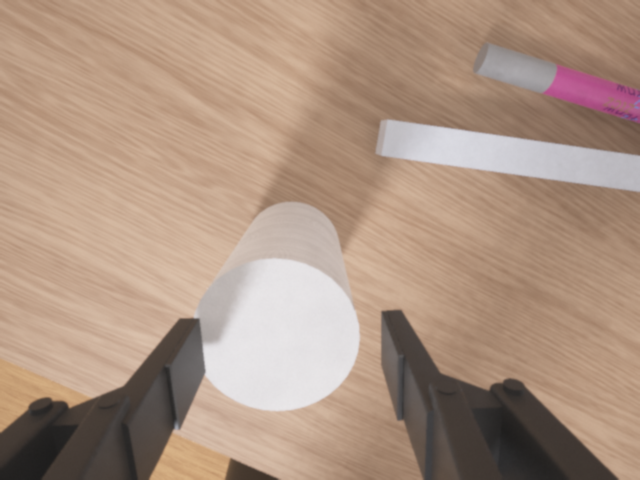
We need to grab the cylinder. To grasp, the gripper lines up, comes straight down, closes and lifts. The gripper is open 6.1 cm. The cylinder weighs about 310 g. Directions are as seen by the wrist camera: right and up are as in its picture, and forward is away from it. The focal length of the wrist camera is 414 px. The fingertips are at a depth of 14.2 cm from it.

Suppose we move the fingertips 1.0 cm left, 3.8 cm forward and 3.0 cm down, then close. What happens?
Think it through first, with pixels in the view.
Open fingertips: [204, 393] and [344, 387]
Their height above the table: 9.7 cm
Way in: clear.
The fingers overlap it by 2.2 cm from their tips.
They meet a corner or a slope.
That's too steep for friction to hold.
Answer: It slips out as the fingers close.
